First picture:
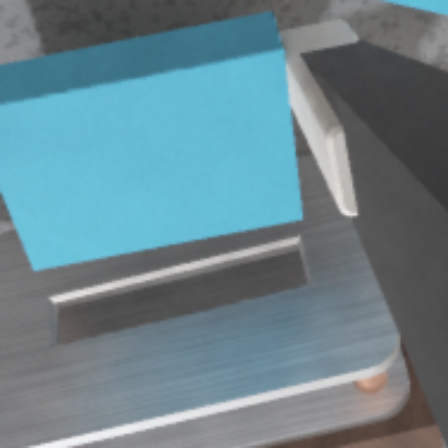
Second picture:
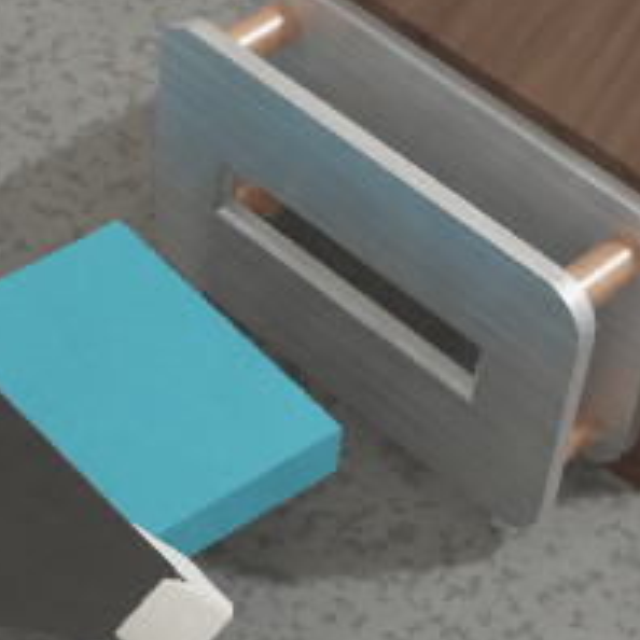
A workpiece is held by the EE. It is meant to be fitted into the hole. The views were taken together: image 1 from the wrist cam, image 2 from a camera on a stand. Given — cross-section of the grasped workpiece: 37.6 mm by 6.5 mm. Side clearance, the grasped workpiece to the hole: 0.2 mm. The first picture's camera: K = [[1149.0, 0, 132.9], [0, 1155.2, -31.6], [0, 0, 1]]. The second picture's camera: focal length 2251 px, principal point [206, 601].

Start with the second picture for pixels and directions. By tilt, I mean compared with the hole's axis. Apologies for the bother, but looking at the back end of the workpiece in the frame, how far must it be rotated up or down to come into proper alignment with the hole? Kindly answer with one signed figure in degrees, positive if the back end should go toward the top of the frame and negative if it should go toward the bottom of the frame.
-4°
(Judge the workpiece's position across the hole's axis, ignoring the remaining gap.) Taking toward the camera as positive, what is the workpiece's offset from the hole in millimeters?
-2.0 mm
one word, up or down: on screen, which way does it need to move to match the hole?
down
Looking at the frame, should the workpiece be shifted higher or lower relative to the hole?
Lower
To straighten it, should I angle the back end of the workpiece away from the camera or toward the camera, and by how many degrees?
Toward the camera, 3 degrees
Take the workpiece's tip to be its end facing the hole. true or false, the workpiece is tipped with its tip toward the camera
true
